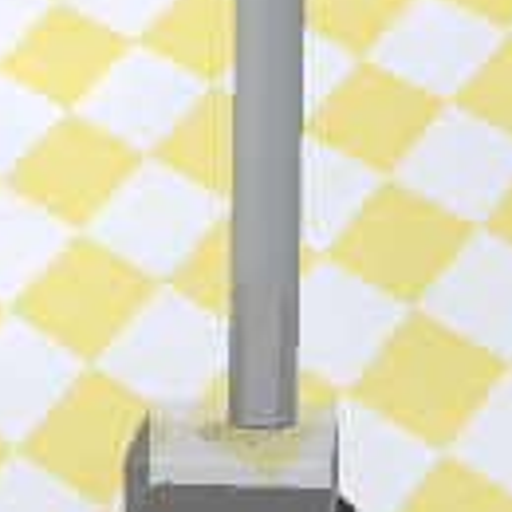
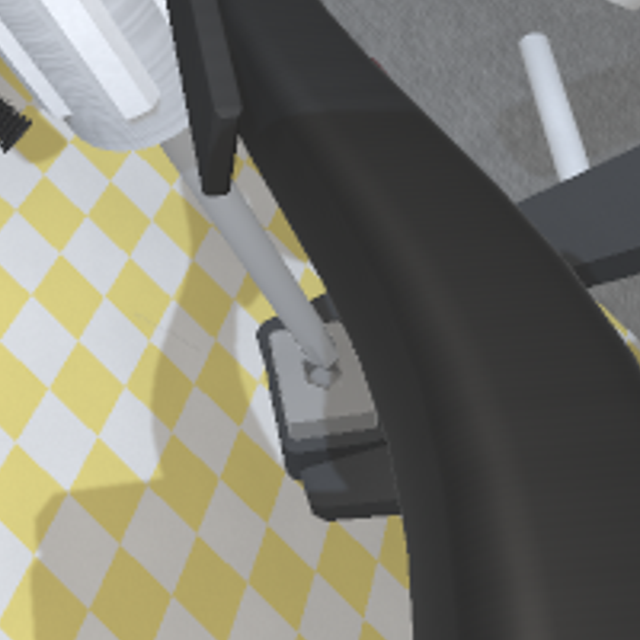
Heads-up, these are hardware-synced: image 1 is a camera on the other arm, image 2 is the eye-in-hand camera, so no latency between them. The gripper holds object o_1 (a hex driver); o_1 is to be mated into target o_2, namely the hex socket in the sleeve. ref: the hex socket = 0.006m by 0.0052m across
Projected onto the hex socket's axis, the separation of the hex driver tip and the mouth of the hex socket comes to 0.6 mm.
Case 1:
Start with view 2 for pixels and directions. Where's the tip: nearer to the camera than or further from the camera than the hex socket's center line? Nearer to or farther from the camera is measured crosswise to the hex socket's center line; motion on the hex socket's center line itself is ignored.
further
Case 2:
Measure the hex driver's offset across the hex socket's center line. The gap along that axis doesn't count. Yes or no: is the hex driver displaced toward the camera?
No
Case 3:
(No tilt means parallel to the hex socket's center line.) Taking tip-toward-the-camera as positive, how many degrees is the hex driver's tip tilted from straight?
-2 degrees
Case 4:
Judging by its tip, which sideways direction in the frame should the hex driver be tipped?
Left
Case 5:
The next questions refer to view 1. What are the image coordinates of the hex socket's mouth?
[235, 428]
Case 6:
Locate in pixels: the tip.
[262, 426]
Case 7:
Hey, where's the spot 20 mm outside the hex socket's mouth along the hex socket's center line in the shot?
[234, 171]
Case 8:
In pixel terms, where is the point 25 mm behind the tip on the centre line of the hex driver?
[268, 95]
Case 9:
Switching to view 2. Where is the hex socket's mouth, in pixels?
[321, 368]
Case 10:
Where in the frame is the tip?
[323, 353]
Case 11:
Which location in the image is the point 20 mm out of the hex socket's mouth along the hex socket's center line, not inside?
[316, 312]
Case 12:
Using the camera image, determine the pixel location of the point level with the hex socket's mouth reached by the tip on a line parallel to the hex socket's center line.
[323, 355]
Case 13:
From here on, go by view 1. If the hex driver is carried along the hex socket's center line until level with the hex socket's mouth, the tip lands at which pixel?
[262, 433]
